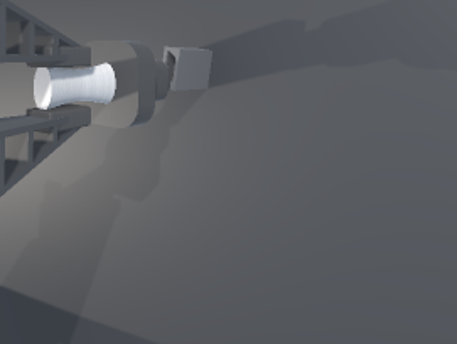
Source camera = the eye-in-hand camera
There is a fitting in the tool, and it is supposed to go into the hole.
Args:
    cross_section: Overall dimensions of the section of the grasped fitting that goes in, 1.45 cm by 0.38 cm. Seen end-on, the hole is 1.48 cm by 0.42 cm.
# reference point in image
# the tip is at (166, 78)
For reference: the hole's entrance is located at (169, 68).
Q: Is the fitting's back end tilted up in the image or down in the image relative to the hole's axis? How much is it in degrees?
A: 1° down
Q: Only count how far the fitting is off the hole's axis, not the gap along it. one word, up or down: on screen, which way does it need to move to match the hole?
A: up
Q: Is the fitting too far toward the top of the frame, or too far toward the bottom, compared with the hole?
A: Too far toward the bottom
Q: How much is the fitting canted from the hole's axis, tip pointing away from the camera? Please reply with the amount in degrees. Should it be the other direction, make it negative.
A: 0
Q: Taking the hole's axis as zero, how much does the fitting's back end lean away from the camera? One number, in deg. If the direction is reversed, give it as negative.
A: 0
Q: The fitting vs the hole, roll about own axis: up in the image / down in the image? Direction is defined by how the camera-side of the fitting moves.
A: Up
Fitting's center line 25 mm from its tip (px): (131, 81)
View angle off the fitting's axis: 36°
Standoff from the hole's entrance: 1 mm
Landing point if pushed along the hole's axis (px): (168, 78)
